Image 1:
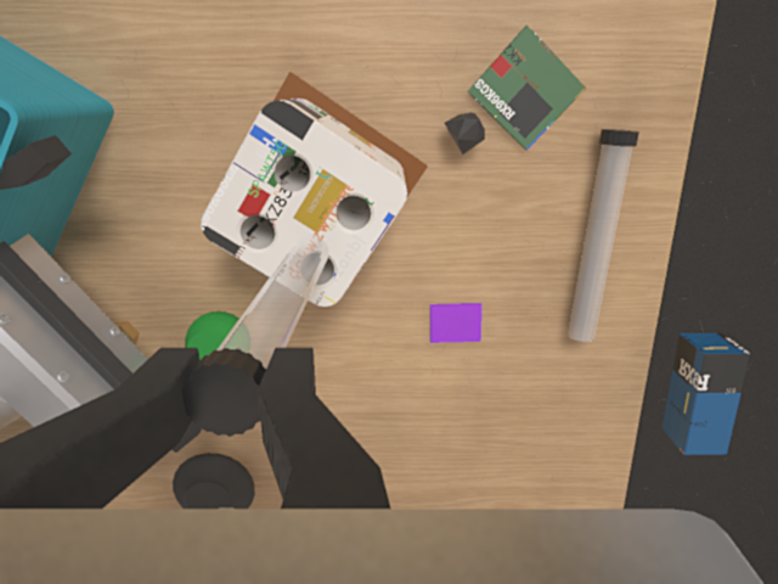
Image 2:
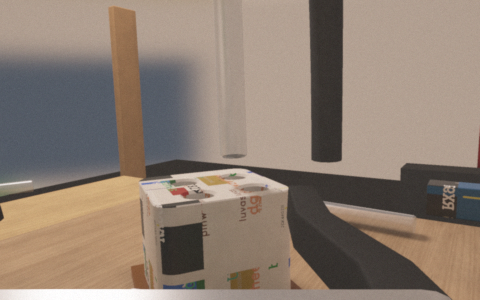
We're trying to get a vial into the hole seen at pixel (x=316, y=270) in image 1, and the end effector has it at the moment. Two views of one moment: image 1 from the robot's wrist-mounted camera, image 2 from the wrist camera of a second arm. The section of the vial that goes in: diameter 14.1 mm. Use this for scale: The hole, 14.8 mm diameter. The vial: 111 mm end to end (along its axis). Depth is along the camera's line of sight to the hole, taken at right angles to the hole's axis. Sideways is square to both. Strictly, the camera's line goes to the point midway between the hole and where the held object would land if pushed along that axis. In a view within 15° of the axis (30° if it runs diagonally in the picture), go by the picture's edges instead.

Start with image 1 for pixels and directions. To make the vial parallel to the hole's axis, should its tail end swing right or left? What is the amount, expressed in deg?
1.5° right
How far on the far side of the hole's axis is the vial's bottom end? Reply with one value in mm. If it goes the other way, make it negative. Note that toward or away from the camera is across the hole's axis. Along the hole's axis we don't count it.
-11.7
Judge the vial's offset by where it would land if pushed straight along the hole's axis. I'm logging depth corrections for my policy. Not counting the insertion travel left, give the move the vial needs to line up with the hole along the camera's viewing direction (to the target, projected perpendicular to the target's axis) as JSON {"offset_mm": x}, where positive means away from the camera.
{"offset_mm": 11.7}
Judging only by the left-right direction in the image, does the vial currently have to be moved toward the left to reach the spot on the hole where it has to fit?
No
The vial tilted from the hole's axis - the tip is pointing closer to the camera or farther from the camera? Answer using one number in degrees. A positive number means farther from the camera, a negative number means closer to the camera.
-1.3
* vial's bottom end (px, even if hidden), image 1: [311, 250]
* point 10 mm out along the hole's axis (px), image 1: [313, 277]
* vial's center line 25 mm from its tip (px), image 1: [299, 270]
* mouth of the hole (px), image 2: [254, 187]
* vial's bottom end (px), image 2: [233, 156]
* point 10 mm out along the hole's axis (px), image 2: [254, 167]
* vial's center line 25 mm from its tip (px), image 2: [231, 108]
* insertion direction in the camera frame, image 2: [0.03, 0.99, 0.14]
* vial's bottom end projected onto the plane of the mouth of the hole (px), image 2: [234, 184]
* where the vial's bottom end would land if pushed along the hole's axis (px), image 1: [316, 241]
